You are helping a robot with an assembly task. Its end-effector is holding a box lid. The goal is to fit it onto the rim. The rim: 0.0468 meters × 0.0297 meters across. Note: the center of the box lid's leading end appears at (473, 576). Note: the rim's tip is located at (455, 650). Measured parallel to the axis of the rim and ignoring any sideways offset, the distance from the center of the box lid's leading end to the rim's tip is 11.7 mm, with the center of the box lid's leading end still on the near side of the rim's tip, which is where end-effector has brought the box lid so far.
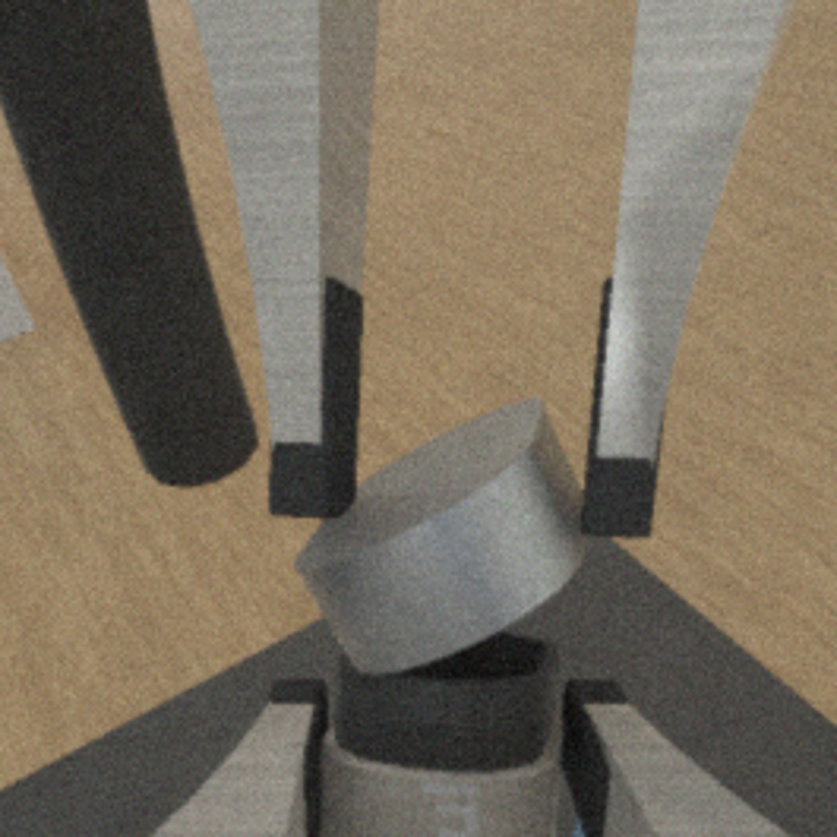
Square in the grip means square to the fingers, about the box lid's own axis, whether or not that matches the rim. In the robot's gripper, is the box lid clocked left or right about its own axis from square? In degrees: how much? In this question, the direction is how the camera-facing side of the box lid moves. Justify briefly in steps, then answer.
Across its leading end, its midline runs from (370, 622) to (587, 526)
Square in the fingers, that would run from (372, 618) to (586, 530)
So it's rolled about 4° right
Final answer: right, 4°
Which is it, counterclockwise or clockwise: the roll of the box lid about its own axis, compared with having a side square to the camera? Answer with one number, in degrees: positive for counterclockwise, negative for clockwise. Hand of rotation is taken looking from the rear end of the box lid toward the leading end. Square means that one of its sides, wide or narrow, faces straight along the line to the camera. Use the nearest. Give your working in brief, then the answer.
Across its leading end, its midline runs from (370, 622) to (587, 526)
Square to the camera, that would run from (367, 633) to (583, 518)
So it's rolled about 15° clockwise
Final answer: -15
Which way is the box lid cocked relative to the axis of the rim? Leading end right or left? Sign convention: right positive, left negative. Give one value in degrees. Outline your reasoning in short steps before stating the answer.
Leading end at (473, 576)
10 mm back along its center line: (441, 514)
If it were straight, that would be at (478, 504)
The difference has a component of 36.4 px left
At about 7.28 px/mm, that's 36.4 / 7.28 = 5.0 mm
Its rear end leans asin(5.0 / 10) = 30° that way, so its leading end points right
Final answer: 30
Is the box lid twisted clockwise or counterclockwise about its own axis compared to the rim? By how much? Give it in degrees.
clockwise, 1°
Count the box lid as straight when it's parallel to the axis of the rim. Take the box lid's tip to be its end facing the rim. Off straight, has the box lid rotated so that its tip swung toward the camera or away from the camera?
Away from the camera
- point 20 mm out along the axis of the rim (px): (464, 514)
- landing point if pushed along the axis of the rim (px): (468, 658)
